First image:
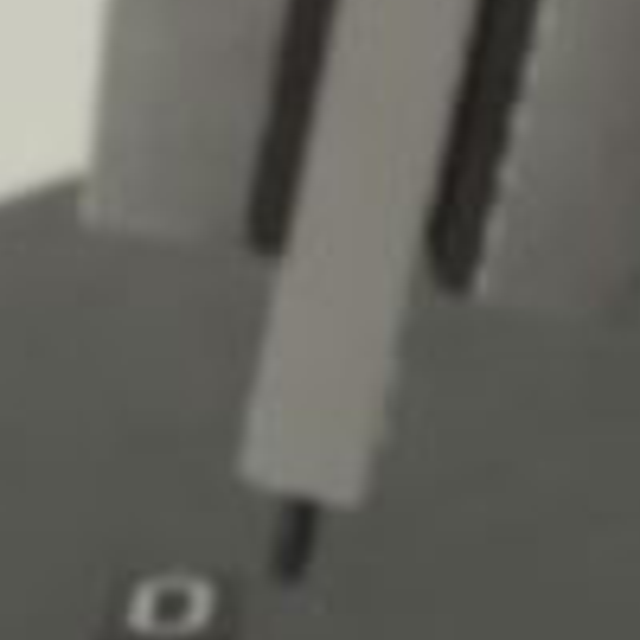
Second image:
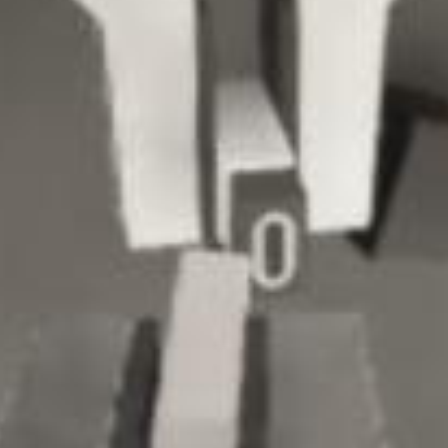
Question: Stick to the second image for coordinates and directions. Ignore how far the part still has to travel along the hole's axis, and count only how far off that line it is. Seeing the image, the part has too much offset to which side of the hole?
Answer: The left
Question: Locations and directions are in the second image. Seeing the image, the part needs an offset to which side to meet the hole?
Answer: The right
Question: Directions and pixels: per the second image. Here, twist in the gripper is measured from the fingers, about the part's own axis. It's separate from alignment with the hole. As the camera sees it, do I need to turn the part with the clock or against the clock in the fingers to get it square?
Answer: against
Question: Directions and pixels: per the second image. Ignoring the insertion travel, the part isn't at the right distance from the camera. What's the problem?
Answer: It's too close to the camera.
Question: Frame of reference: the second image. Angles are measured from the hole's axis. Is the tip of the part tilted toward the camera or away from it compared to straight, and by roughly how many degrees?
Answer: Away from the camera, 8°
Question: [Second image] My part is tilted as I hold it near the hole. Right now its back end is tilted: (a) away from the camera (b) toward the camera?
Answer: b
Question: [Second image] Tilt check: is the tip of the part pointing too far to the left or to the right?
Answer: right
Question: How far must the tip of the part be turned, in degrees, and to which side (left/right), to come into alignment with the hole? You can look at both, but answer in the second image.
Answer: 10 degrees, left
